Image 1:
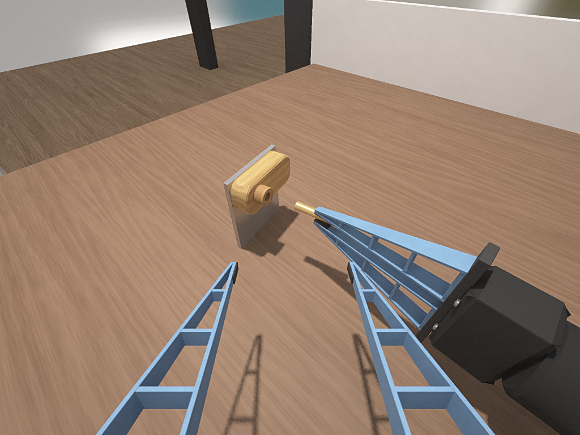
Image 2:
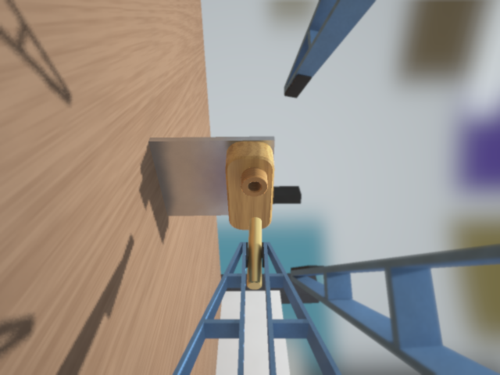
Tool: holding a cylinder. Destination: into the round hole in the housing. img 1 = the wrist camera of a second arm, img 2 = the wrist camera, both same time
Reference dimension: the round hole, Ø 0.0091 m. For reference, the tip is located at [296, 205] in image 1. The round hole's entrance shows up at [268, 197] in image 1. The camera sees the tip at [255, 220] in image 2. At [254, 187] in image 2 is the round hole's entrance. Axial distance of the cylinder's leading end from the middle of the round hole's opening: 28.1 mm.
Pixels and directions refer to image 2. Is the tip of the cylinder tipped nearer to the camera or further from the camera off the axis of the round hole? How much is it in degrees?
0.0 degrees
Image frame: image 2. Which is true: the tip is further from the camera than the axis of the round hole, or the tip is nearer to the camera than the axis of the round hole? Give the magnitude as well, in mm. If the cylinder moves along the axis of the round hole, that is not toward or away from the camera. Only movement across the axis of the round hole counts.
4.0 mm further
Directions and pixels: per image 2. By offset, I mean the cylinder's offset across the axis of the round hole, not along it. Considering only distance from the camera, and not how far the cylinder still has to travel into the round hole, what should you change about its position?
Move it closer to the camera
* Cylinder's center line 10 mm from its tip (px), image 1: [305, 209]
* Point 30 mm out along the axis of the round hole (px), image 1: [295, 208]
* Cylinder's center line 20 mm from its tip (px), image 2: [255, 245]
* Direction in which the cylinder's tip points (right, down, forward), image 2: [0.02, -0.67, 0.74]
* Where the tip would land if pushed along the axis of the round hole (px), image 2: [254, 191]
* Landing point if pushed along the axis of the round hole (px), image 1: [270, 194]
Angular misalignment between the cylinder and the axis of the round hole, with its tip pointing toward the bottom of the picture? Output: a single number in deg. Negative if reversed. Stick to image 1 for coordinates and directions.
-1.5
